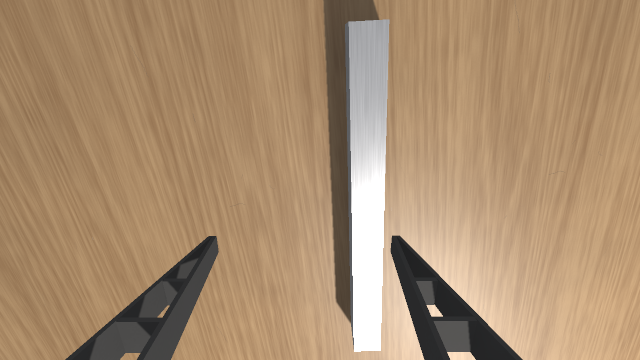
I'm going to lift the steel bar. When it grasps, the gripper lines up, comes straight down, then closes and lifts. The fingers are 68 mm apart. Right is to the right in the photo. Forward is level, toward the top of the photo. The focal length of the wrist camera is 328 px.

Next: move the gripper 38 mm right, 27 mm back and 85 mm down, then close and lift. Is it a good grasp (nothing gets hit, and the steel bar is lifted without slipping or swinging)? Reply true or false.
true
